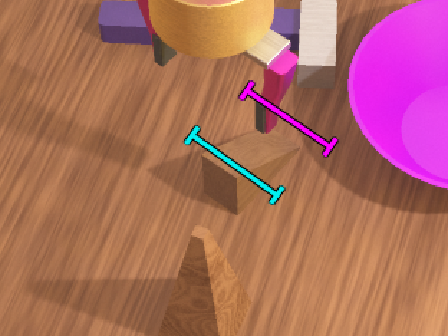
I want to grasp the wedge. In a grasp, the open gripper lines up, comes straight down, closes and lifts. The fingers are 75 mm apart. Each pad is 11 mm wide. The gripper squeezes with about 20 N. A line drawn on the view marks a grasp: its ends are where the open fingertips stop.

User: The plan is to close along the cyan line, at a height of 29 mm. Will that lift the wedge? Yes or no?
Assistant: Yes
